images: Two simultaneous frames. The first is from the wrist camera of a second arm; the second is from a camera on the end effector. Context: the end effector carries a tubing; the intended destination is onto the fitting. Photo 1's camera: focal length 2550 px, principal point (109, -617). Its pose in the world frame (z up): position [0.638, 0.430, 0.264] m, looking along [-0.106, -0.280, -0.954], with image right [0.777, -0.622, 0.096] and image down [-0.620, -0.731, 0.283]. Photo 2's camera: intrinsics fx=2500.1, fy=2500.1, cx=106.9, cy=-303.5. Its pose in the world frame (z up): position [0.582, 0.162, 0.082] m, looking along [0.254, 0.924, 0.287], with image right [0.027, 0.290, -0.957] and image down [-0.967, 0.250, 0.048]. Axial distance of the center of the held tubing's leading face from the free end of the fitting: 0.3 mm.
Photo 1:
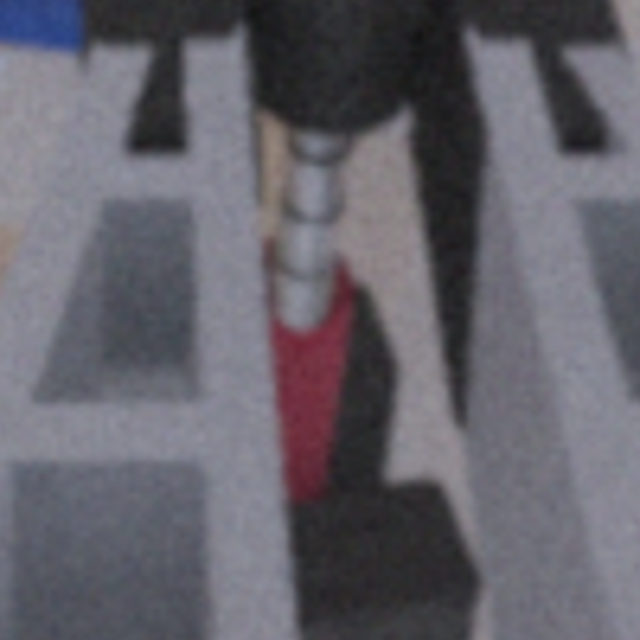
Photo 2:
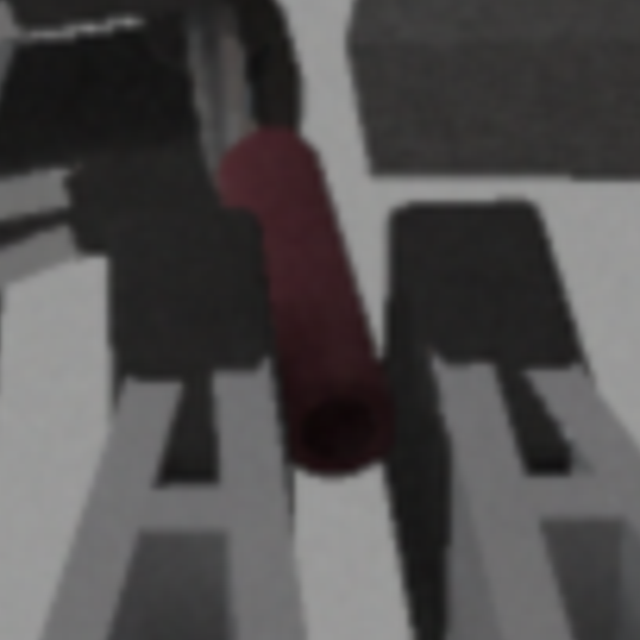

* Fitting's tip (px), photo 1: (299, 306)
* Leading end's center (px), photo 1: (298, 278)
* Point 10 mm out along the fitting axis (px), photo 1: (288, 402)
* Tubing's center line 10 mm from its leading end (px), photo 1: (286, 368)
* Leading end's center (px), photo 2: (269, 171)
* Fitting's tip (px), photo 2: (236, 178)
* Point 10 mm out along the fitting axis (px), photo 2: (250, 262)
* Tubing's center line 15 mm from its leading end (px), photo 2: (304, 301)
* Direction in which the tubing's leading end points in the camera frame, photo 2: [-0.09, -0.38, 0.92]
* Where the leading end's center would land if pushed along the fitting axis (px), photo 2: (269, 168)
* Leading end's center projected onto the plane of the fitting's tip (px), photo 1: (298, 275)
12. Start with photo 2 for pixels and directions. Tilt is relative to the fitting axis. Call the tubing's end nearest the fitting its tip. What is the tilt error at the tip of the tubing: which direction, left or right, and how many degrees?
Left, 2°
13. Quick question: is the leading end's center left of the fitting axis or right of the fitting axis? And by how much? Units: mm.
2.4 mm right
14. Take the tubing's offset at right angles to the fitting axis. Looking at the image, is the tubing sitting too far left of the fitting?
No
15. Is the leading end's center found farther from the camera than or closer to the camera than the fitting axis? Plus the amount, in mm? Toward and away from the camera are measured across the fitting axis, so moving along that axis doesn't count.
0.3 mm closer
